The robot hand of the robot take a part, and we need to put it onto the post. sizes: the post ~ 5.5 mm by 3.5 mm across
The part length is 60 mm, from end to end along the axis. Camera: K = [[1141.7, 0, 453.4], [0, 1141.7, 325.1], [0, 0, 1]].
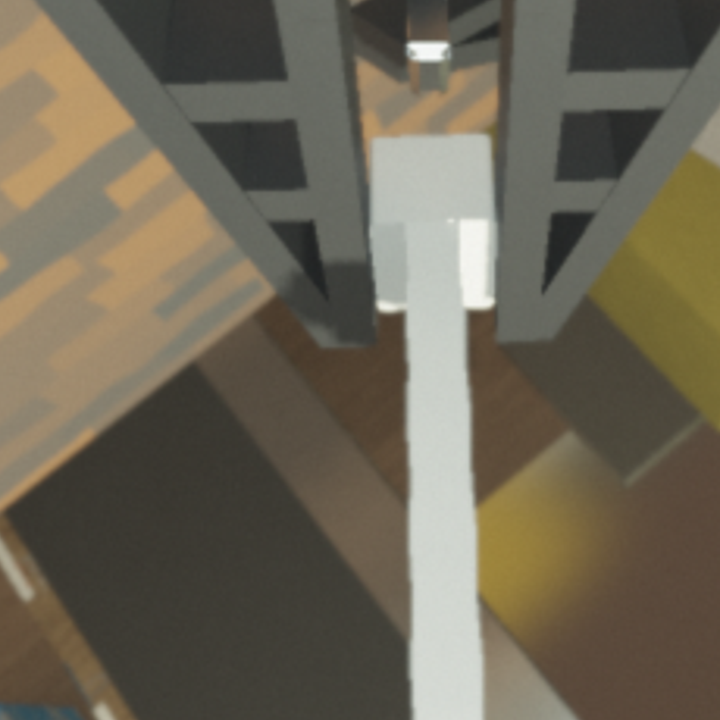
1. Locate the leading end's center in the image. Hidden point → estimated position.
(431, 180)
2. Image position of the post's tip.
(429, 75)
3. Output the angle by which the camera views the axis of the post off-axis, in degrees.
45
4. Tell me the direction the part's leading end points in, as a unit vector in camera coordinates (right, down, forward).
[-0.04, -0.84, 0.53]
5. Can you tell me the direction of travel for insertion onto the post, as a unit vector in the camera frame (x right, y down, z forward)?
[-0.04, -0.84, 0.54]
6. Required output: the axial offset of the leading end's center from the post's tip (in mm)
11.6
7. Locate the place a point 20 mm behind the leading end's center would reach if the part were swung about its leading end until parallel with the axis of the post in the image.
(438, 399)
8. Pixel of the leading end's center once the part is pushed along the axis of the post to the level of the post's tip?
(428, 75)
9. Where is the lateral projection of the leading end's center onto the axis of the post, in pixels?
(433, 180)
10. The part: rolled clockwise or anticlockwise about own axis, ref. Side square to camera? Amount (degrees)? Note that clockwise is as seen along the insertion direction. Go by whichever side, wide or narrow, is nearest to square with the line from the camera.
0 degrees
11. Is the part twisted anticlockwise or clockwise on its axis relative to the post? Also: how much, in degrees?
0 degrees
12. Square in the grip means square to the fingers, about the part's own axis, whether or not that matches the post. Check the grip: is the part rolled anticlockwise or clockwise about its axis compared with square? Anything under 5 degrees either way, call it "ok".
ok
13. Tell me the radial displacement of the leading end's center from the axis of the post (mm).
0.1
